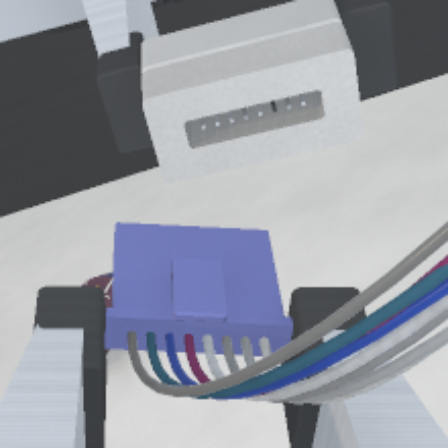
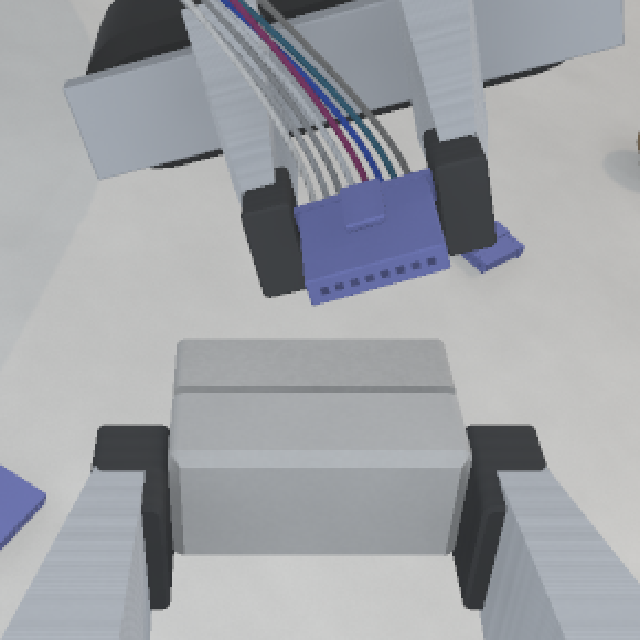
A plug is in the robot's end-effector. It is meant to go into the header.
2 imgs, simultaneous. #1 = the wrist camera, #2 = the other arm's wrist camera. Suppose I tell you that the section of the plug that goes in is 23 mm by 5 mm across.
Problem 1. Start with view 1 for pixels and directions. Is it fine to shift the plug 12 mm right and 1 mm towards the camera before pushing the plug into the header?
Not yet. Swing the plug's tail end 3° away from the camera, pivoting on its leading end. Turn it 18° counterclockwise, as seen from its tail end. Then make that move, and push it straight in.
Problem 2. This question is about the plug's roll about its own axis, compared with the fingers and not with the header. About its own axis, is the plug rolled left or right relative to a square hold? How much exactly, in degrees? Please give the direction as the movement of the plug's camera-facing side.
3° right
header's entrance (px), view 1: (253, 119)
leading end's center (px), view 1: (190, 238)
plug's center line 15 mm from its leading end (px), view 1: (194, 299)
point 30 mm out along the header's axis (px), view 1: (273, 221)
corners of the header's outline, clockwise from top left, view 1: (183, 122), (320, 89), (325, 117), (190, 149)
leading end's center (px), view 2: (377, 276)
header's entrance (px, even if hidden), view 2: (308, 391)
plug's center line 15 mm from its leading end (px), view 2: (368, 226)
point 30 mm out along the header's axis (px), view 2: (299, 277)
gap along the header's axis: 30 mm
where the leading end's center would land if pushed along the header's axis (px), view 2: (398, 390)
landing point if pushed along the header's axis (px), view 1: (182, 136)
